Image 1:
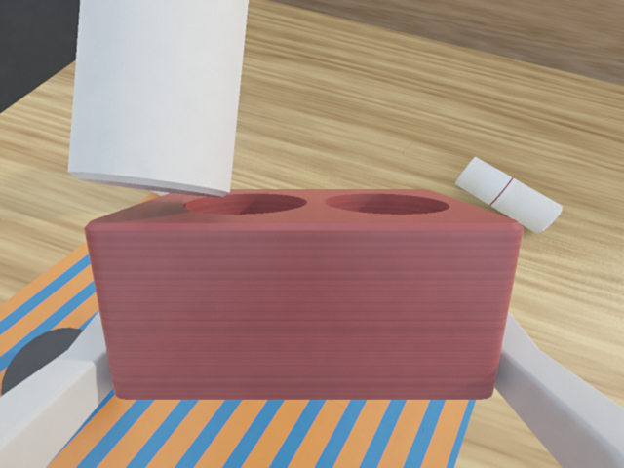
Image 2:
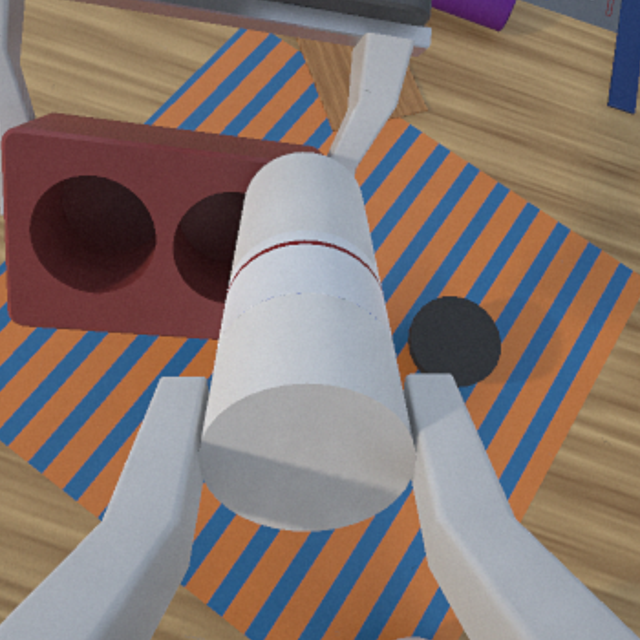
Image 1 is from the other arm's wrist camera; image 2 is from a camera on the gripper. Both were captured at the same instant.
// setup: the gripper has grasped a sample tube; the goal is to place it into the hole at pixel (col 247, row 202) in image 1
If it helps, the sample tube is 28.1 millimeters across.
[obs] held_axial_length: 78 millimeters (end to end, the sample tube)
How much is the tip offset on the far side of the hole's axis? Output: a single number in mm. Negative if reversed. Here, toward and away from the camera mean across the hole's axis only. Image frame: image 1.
-8.3

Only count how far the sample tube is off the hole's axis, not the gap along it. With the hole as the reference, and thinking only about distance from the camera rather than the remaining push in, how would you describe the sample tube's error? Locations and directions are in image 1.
Closer to the camera than the target

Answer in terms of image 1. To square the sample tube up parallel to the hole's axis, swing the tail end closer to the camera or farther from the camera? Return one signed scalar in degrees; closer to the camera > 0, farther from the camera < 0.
10.2

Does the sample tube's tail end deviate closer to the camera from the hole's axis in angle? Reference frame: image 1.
No

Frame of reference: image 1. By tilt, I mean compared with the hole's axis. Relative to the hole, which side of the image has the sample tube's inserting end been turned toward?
Left

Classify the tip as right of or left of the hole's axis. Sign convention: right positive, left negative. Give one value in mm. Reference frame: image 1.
-18.6

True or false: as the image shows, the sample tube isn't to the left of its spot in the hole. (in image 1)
False
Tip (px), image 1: [156, 189]
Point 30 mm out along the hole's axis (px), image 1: [240, 64]
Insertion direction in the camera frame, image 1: [0.00, 0.97, 0.26]
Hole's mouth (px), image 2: [232, 249]
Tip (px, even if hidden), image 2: [303, 208]
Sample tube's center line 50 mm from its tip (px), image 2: [305, 335]
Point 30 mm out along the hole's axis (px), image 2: [237, 294]
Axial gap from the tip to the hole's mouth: 4.8 mm
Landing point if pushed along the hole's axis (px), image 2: [300, 203]
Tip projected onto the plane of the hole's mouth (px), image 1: [159, 213]
